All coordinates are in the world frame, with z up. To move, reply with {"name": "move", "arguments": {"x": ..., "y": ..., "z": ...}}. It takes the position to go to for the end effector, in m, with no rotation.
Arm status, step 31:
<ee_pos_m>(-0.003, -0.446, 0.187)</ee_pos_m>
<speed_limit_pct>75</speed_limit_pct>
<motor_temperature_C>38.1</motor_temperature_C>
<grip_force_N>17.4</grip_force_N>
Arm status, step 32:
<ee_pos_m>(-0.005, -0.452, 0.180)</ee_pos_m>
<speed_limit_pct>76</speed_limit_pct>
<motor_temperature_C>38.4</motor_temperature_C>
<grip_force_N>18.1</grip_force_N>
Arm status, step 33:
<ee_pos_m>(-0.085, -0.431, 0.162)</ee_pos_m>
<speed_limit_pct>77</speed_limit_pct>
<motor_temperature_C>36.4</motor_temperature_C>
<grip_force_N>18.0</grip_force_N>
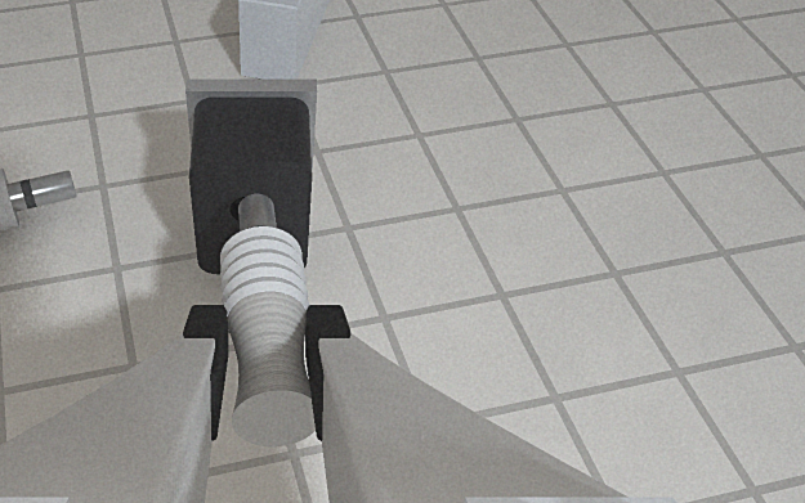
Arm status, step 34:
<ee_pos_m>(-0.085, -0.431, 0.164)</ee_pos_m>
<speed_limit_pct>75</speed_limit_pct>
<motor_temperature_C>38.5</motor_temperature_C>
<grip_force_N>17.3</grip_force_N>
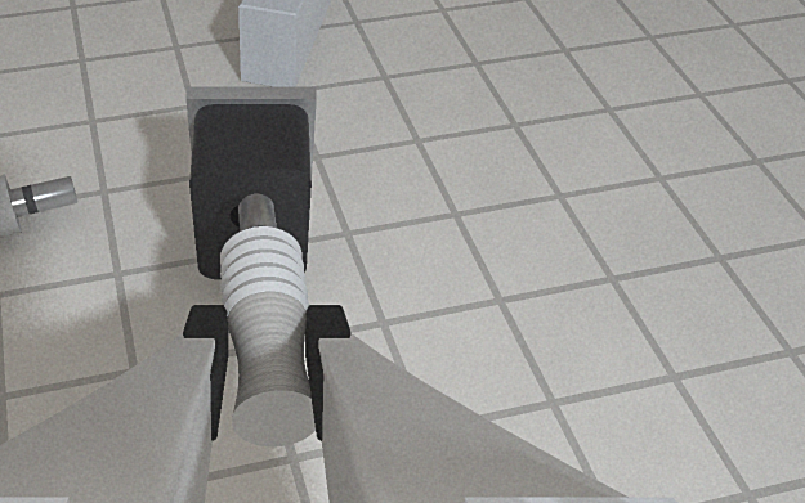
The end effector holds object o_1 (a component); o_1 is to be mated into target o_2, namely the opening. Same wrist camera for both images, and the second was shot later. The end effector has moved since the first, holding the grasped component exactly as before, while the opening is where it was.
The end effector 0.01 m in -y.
{"name": "move", "arguments": {"x": -0.085, "y": -0.441, "z": 0.164}}

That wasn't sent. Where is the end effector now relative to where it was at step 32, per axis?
(-0.080, 0.021, -0.016)
